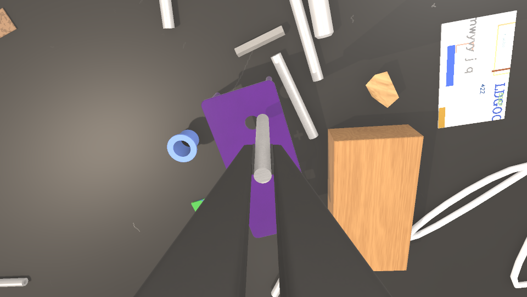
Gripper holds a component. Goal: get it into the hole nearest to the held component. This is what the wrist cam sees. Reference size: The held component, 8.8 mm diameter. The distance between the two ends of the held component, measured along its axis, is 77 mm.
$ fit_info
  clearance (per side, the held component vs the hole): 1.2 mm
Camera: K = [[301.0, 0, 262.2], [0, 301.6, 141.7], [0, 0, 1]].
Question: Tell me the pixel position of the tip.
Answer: x=262, y=119
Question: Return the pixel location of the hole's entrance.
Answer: x=252, y=122
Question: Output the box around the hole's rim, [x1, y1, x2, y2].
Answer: [244, 115, 259, 129]
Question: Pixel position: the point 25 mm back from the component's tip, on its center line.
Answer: x=262, y=133
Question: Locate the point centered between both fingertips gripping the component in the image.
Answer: x=262, y=148
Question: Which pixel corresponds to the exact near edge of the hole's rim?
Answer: x=253, y=115
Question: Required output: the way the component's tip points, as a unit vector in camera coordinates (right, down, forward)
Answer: [0.00, -0.42, 0.91]
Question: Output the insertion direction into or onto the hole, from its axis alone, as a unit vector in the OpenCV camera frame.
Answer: [0.04, -0.37, 0.93]
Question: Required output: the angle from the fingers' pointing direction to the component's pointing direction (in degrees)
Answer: 0 degrees
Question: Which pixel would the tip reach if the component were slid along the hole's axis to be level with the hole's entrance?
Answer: x=263, y=116
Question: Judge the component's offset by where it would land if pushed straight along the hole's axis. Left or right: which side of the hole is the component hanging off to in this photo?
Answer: right
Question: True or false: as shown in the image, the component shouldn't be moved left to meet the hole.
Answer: False
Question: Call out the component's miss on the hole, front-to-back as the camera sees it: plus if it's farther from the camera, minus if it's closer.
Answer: -7 mm
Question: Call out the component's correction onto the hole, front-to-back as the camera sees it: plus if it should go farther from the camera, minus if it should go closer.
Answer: +7 mm
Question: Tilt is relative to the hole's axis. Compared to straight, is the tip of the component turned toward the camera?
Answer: Yes
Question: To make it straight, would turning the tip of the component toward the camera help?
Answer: No
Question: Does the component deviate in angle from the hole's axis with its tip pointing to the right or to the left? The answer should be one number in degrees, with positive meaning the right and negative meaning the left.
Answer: -3
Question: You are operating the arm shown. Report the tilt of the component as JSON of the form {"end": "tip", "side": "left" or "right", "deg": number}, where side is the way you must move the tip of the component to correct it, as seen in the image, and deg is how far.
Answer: {"end": "tip", "side": "right", "deg": 3}
